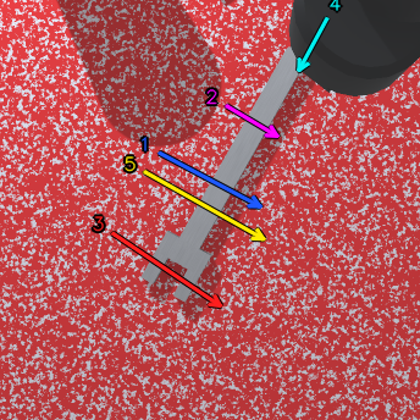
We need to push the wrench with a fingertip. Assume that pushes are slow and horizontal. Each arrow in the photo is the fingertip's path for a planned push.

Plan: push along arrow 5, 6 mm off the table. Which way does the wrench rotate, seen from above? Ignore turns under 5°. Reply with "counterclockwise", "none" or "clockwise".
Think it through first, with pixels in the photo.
The push goes from (145, 172) to (263, 238).
In the photo, it goes mostly right.
The center of mass is at (225, 180).
The push's line passes below the center of mass.
Pushing right, below the center of mass, turns it counterclockwise.
Answer: counterclockwise
